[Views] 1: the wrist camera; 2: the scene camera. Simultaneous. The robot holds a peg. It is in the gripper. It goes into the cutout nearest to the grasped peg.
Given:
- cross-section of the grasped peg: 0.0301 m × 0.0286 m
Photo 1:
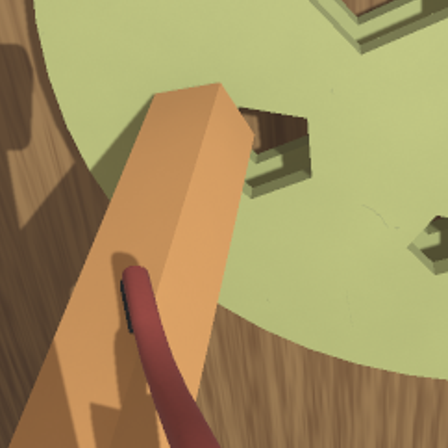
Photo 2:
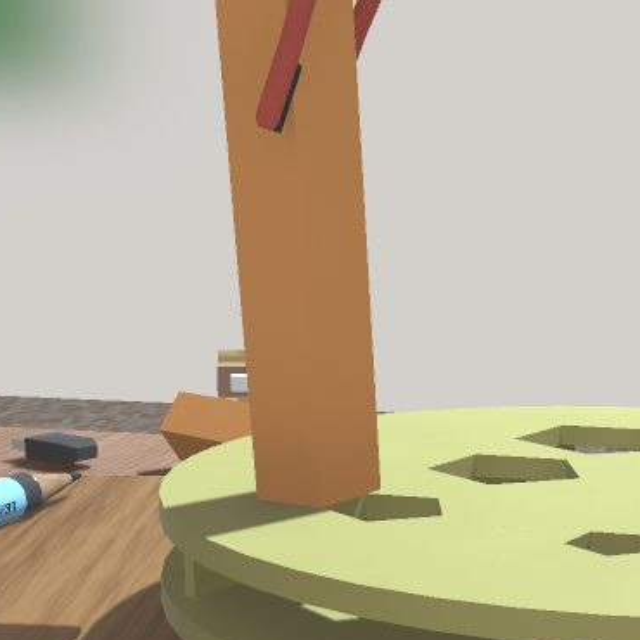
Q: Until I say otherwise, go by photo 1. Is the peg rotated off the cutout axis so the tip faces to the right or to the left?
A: Right

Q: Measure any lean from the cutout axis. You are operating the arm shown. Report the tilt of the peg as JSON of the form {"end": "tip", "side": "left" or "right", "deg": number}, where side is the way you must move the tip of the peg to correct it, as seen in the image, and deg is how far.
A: {"end": "tip", "side": "left", "deg": 2}

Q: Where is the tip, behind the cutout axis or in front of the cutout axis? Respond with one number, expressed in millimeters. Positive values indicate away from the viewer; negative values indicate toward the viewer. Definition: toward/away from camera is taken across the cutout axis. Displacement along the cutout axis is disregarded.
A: -6

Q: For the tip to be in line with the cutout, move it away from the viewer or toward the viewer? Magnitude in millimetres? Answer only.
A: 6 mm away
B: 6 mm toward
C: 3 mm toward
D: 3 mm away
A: A

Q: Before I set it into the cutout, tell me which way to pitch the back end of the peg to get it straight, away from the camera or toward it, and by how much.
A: Toward the camera by 6°

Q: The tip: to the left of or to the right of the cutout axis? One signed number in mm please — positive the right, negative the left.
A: -19

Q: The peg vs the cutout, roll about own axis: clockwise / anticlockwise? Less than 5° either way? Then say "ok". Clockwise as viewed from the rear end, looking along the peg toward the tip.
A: Anticlockwise
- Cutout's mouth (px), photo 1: [262, 153]
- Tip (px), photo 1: [198, 127]
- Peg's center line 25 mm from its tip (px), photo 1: [181, 178]
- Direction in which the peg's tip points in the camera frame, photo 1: [0.30, -0.66, 0.69]
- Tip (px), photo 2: [318, 488]
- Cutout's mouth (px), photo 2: [386, 506]
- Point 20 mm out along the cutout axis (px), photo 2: [386, 424]
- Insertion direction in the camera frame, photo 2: [-0.01, 0.98, 0.20]
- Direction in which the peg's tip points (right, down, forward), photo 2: [0.04, 0.96, 0.28]
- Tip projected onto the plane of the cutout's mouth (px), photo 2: [318, 496]
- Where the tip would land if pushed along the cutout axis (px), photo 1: [199, 124]

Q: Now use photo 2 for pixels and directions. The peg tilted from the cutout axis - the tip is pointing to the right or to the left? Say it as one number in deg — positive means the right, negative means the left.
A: 3
